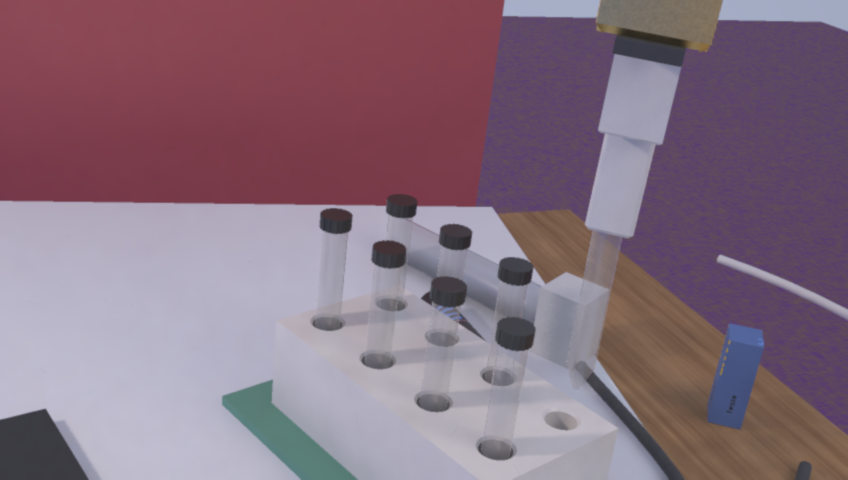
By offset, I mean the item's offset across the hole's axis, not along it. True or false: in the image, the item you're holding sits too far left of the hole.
False

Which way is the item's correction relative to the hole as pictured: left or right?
Left

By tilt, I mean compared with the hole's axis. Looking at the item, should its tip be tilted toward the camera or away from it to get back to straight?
away
